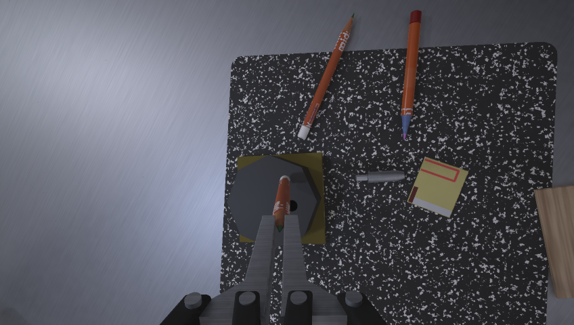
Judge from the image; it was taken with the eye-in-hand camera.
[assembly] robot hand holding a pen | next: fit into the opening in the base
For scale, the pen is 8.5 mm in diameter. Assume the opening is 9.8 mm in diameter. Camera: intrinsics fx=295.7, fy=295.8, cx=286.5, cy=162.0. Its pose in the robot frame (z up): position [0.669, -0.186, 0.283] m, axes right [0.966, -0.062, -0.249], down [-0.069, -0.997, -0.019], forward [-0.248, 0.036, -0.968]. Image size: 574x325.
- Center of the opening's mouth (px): (291, 205)
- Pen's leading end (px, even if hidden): (285, 180)
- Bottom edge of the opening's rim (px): (291, 211)
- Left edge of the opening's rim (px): (286, 205)
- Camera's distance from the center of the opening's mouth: 25.7 cm
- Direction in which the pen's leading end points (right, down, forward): [0.01, -0.11, 0.99]
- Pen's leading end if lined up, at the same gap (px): (289, 206)
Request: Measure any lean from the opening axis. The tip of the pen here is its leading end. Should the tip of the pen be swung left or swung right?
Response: It should be swung right.
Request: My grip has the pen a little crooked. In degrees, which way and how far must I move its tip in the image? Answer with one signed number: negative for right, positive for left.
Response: -14°
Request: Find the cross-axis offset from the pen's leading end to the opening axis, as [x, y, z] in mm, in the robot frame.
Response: [2.5, -22.3, 0.0]
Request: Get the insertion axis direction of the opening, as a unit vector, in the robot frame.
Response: [0.00, 0.00, -1.00]
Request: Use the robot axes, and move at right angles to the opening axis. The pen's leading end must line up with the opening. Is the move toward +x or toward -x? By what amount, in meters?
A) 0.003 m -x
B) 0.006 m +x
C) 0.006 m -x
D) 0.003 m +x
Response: D
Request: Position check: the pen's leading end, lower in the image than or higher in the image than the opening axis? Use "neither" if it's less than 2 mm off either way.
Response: Higher
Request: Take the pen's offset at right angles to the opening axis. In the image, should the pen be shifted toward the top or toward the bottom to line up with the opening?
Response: Toward the bottom
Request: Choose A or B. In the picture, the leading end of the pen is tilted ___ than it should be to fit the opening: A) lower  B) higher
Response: B
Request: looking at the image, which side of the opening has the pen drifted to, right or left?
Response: left
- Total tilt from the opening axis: 16°
